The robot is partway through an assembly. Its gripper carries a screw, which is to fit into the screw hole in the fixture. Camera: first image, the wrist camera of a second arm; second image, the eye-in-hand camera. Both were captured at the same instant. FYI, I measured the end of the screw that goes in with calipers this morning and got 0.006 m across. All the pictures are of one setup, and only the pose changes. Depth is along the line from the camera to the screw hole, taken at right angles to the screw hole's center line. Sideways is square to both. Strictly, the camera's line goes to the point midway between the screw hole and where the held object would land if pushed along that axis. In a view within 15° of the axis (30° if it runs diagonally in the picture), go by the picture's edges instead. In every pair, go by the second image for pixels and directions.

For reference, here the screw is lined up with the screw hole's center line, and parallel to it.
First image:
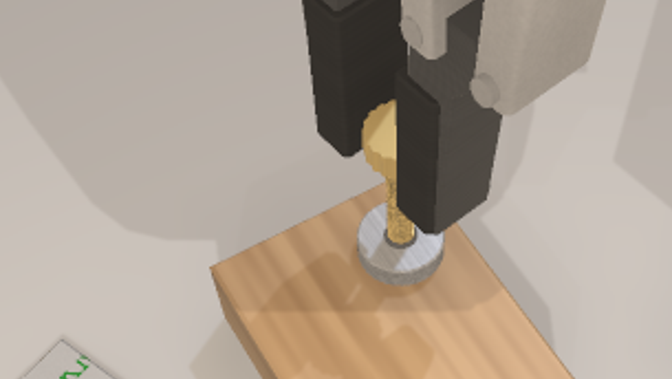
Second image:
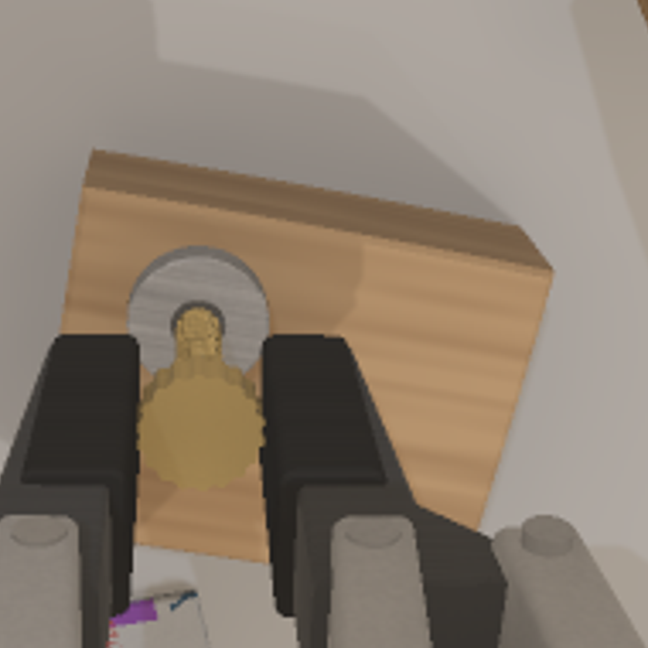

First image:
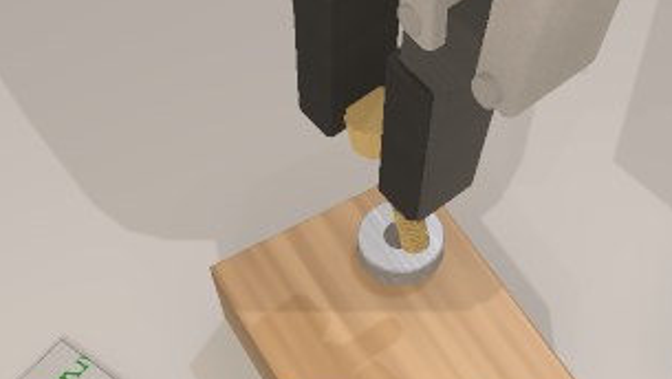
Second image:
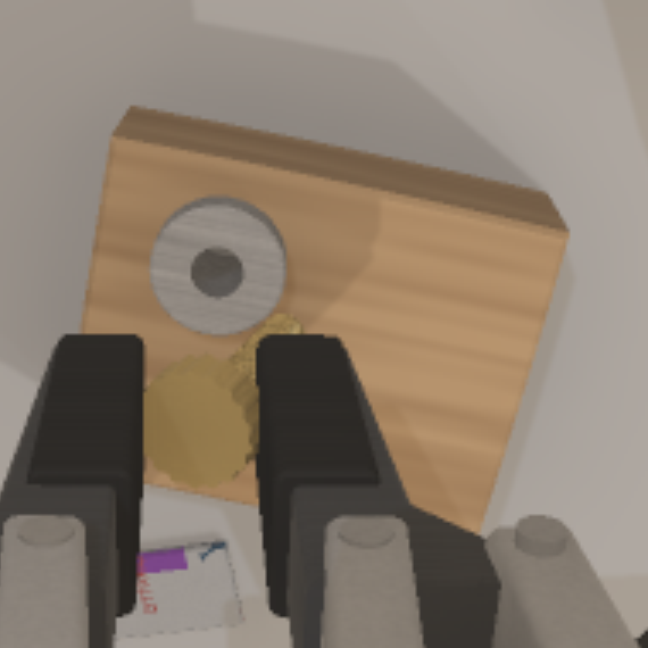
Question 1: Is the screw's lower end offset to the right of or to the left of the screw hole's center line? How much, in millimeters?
right, 10 mm
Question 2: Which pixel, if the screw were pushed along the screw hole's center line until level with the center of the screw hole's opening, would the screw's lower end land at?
[287, 304]
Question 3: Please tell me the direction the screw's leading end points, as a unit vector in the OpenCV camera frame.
[0.41, -0.38, 0.83]

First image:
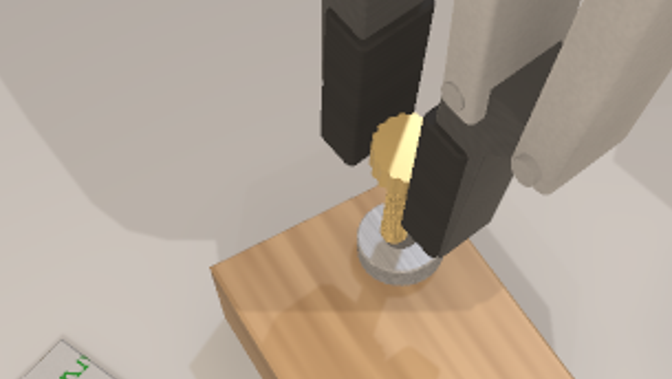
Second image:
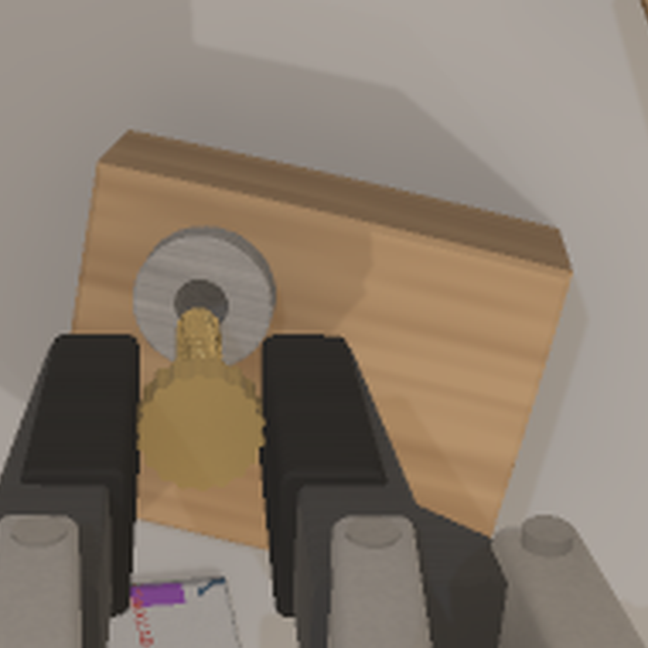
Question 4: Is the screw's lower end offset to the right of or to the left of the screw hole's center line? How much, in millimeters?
right, 1 mm
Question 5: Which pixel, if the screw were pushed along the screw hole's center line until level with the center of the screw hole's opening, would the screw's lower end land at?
[202, 319]
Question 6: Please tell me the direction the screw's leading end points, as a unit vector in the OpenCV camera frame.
[0.02, -0.42, 0.91]
